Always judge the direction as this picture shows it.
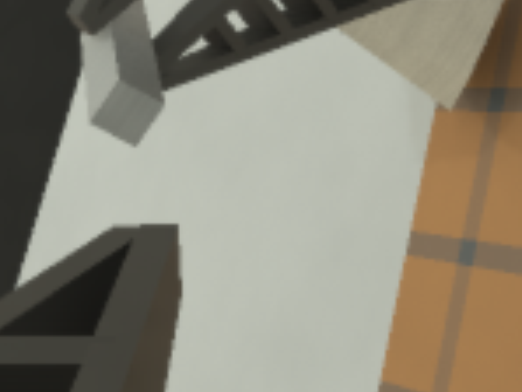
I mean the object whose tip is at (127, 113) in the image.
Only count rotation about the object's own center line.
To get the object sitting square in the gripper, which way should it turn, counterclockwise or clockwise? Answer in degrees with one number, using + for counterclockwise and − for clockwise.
-22
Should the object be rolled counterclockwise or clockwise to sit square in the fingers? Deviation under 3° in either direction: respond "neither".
clockwise
